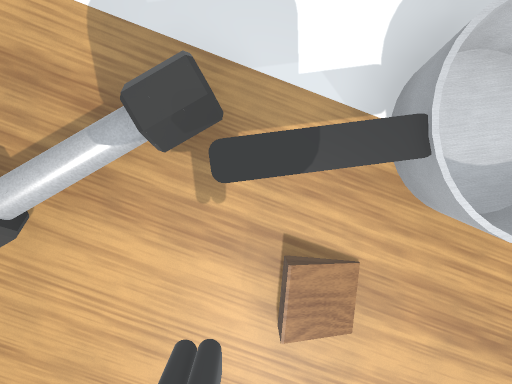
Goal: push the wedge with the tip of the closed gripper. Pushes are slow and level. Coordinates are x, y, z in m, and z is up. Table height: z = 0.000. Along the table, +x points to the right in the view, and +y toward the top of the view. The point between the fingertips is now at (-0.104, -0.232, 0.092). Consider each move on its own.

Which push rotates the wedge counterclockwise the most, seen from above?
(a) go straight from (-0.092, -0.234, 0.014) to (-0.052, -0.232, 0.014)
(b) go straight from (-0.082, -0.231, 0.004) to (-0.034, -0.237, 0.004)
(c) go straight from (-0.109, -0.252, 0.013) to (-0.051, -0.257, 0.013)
(c)
